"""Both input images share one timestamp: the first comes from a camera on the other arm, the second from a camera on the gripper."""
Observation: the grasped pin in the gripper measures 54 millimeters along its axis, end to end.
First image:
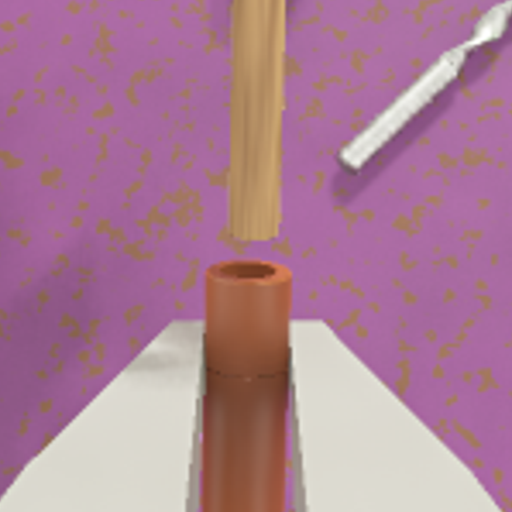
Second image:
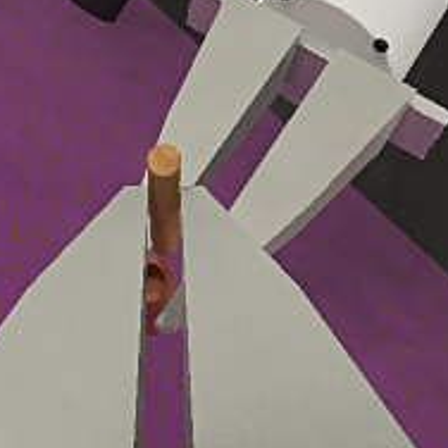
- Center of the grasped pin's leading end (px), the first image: [253, 235]
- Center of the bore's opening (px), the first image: [248, 270]
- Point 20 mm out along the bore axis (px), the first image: [252, 133]
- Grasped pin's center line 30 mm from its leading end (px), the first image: [259, 13]
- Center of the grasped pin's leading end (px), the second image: [164, 243]
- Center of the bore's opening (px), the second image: [148, 278]
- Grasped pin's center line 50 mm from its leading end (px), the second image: [164, 167]
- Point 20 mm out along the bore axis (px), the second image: [146, 255]
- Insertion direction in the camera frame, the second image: [0.00, 0.44, 0.90]
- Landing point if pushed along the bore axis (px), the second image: [164, 252]
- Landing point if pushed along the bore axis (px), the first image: [252, 286]
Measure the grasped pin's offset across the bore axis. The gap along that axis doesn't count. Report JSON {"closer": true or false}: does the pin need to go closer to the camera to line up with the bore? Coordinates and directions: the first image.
{"closer": false}
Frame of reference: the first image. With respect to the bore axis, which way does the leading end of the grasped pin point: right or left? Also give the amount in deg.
0°
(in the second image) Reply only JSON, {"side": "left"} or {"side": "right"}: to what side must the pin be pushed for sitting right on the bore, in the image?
{"side": "left"}
